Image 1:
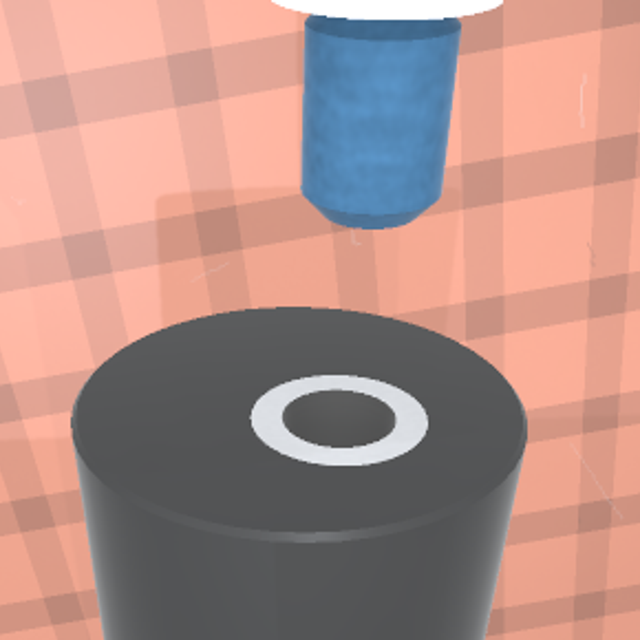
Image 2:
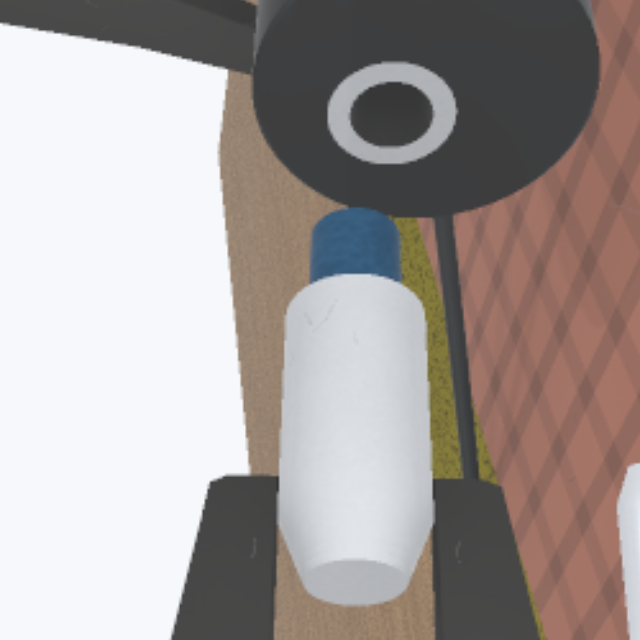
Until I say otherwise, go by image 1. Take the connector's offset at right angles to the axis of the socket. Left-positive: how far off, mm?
-1 mm
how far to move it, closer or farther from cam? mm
farther, 4 mm
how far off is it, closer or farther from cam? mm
closer, 4 mm
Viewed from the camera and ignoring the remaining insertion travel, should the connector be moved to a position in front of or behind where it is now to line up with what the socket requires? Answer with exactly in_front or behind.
behind
